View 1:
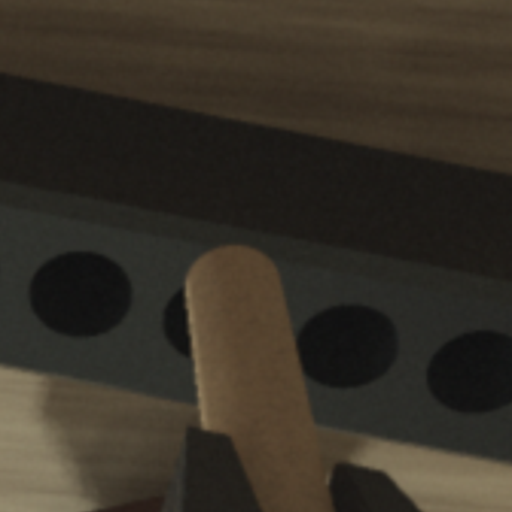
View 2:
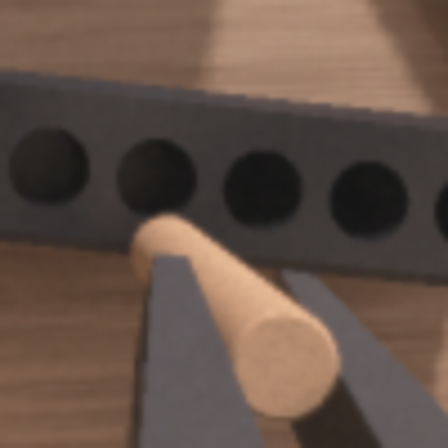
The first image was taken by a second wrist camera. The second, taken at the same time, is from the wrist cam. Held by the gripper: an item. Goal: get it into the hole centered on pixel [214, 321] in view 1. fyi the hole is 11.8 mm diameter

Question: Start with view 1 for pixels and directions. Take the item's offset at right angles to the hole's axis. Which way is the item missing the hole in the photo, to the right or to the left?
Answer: It's missing it to the right.

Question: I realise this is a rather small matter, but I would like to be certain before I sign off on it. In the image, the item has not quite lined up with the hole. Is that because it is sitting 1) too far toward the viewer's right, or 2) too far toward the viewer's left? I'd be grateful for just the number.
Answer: 1

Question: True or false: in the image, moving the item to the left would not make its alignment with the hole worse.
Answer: True

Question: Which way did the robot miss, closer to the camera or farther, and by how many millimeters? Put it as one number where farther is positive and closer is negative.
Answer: -9 mm

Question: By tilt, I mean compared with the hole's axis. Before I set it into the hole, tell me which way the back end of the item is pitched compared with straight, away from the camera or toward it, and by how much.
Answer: Toward the camera by 2°

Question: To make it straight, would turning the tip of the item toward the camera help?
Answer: Yes
